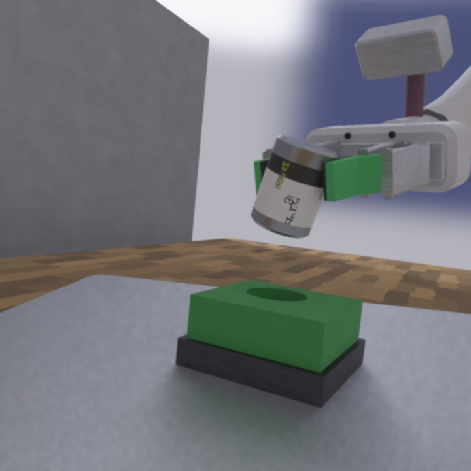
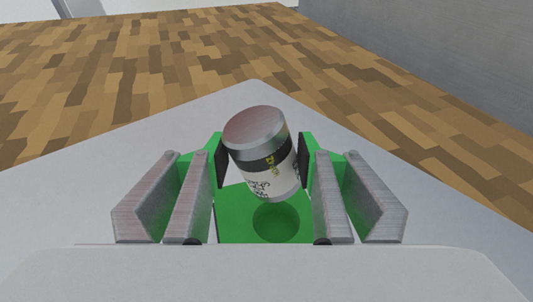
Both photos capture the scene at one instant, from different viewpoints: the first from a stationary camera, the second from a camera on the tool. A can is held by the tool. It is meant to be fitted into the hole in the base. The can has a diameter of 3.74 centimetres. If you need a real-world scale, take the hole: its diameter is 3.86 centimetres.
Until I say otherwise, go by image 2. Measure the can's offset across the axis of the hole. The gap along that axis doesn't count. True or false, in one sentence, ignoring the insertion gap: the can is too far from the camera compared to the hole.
True, it is too far from the camera.
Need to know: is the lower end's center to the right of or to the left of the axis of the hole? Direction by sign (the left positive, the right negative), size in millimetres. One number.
0.8
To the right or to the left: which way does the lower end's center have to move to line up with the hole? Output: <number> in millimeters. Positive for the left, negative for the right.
-0.8
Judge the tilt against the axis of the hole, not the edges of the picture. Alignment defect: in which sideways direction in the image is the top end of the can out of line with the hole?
Left
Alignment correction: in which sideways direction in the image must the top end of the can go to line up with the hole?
Right
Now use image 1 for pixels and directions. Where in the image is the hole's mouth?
(277,294)
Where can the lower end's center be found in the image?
(278,226)
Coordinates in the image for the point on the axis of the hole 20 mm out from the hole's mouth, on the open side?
(280,262)
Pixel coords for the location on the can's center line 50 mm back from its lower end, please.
(307,147)
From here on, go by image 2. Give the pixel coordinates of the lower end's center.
(277,181)
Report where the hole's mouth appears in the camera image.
(276,219)
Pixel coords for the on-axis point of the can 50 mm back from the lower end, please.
(252,126)
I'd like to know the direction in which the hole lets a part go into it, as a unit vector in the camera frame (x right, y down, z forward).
[0.00, 0.73, 0.68]
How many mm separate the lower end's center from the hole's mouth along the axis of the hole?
42.1 mm
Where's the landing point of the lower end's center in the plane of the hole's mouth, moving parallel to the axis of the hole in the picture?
(275,213)
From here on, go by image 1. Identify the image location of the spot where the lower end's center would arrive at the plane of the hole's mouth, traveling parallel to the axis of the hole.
(271,294)
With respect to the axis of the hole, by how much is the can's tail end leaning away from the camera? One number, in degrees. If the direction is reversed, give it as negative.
-12
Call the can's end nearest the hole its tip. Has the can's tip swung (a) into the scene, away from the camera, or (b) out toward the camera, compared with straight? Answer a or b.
a
